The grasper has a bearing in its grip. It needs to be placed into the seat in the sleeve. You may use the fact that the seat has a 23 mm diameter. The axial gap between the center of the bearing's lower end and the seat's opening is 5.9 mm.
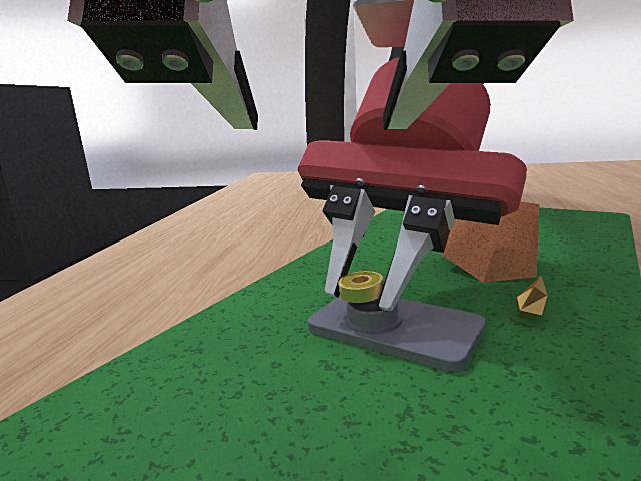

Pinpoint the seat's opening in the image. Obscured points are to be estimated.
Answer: [371, 300]

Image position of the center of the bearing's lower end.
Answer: [361, 292]

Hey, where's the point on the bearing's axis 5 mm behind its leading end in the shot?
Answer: [360, 283]

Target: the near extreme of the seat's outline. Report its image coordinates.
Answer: [372, 311]

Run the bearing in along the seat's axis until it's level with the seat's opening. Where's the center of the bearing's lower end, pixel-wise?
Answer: [362, 303]

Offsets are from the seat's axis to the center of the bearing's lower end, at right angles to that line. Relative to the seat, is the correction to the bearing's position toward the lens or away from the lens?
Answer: Away from the lens

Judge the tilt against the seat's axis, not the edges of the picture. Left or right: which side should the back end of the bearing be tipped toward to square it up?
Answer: Right

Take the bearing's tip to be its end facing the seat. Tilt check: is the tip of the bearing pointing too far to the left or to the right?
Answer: right

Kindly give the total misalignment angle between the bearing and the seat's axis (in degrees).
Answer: 5.1°
